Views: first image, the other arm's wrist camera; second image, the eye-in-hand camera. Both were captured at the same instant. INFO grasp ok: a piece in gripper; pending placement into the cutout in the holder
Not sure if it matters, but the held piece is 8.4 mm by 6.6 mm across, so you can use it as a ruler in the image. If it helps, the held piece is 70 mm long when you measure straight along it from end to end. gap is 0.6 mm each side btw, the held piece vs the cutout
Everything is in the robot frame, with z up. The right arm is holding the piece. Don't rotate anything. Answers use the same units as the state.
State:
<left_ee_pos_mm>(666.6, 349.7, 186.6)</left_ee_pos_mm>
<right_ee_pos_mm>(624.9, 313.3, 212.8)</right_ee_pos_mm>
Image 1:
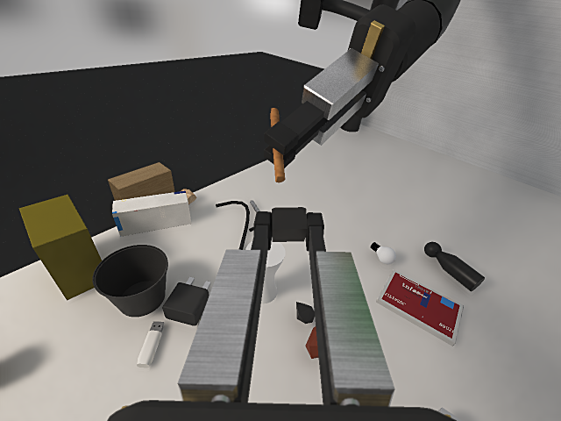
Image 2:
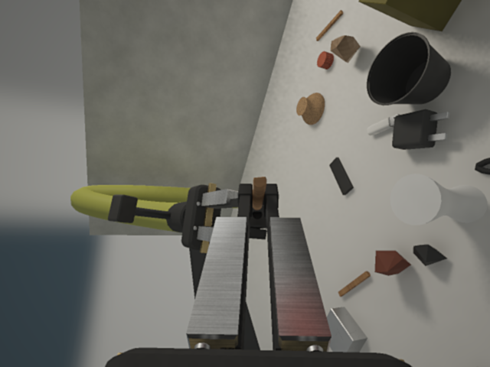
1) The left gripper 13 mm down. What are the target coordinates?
(666.6, 349.7, 173.6)
